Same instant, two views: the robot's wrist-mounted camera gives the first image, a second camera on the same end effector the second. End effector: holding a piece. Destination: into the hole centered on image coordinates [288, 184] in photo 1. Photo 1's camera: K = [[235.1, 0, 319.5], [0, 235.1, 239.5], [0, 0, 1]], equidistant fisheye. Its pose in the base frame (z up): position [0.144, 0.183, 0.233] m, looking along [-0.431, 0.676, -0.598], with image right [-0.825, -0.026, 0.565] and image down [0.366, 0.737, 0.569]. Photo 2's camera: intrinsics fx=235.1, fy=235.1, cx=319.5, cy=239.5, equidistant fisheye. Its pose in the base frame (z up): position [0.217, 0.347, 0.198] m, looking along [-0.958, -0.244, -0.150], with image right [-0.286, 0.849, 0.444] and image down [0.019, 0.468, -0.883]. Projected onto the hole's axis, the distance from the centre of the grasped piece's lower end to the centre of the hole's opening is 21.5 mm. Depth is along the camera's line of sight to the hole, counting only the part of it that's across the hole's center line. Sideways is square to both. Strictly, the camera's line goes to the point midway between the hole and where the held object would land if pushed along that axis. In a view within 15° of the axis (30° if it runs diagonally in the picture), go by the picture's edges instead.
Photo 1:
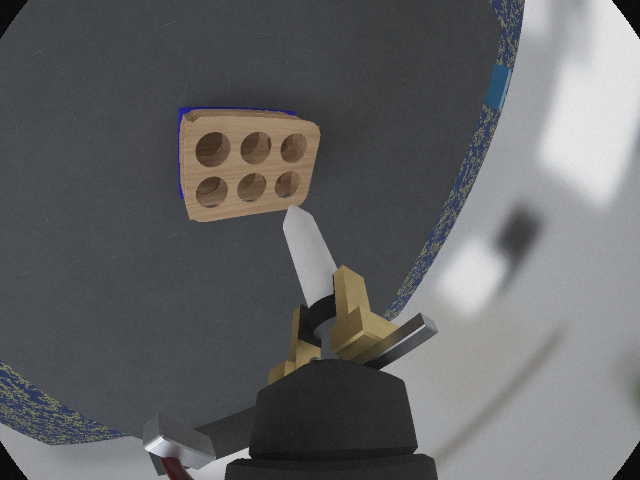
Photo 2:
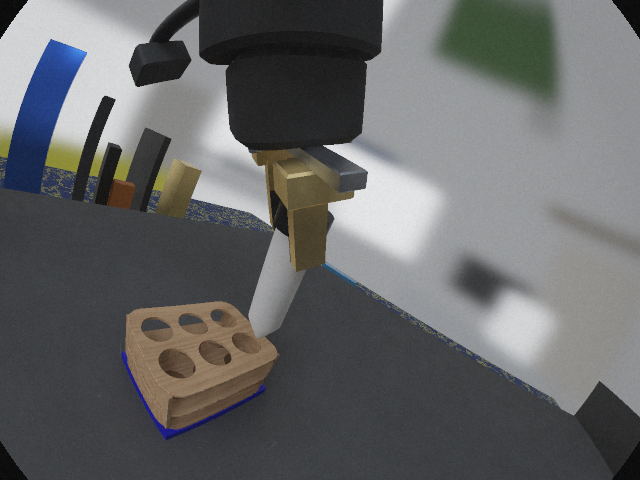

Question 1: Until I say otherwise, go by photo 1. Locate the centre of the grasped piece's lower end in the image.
(292, 207)

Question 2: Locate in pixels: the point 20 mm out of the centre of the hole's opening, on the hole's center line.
(299, 194)

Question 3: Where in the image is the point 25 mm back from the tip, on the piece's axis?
(299, 225)

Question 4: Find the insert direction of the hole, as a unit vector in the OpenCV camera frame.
[-0.56, -0.57, 0.60]

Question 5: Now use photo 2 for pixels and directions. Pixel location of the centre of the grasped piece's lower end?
(258, 335)

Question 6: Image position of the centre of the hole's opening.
(246, 342)

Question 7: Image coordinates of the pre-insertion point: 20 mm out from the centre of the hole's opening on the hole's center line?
(253, 326)

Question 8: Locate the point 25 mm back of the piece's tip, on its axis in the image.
(266, 316)

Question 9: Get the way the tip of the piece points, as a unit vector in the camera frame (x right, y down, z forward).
[-0.37, 0.83, 0.42]

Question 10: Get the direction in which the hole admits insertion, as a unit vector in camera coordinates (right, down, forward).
[-0.44, 0.88, 0.15]

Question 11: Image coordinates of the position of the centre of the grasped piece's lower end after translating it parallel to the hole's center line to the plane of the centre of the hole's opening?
(250, 353)

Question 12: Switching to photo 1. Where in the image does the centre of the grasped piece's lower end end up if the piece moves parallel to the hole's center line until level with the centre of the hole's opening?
(281, 196)

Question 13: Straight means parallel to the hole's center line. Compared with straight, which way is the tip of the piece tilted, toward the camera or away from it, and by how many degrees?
Away from the camera, 8°

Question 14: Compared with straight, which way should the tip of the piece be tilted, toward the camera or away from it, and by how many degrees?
Toward the camera, 8°

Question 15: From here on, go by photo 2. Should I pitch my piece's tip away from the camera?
No.

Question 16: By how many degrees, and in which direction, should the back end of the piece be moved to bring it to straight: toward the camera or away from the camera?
16°, away from the camera
